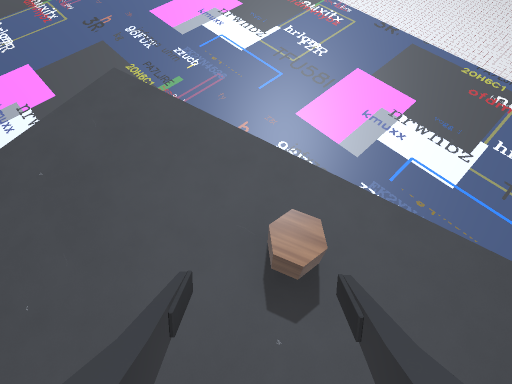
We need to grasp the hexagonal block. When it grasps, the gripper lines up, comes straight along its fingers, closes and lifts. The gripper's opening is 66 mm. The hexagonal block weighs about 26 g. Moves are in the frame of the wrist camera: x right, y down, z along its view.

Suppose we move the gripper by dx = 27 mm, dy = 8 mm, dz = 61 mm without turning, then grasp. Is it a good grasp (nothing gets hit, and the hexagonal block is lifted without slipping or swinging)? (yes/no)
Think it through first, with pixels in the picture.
Open fingertips: (253, 265) and (352, 267)
Their height above the table: 38 mm
Way in: clear.
Between the pads: nothing. They close 3 mm short of it.
Answer: no

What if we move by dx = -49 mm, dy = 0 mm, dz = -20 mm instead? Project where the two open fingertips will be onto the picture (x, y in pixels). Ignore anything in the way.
(57, 296) and (224, 299)

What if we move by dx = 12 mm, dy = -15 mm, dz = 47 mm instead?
(227, 234) and (334, 236)

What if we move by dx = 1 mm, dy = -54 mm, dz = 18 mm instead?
(203, 166) and (330, 168)

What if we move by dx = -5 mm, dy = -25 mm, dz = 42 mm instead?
(199, 217) and (308, 219)

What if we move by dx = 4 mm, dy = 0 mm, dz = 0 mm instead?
(201, 280) and (345, 284)

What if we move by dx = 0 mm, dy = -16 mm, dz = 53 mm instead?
(210, 230) and (313, 232)

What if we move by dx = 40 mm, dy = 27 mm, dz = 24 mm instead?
(276, 316) and (399, 319)
